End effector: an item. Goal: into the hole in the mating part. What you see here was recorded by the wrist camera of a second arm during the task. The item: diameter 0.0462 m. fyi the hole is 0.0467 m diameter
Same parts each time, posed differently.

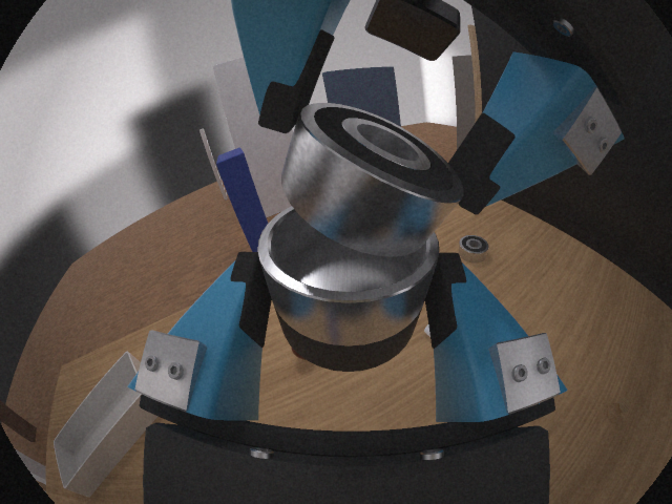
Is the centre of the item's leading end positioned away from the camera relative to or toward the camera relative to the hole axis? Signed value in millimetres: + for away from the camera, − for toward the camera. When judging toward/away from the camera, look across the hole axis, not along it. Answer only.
4.3
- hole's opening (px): [348, 231]

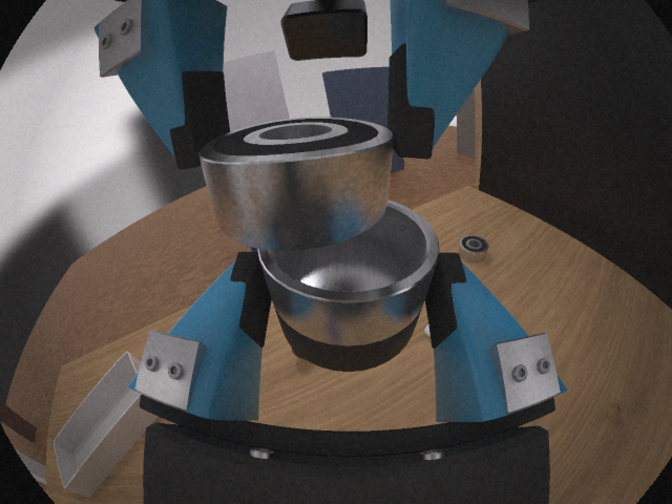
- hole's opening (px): [348, 231]
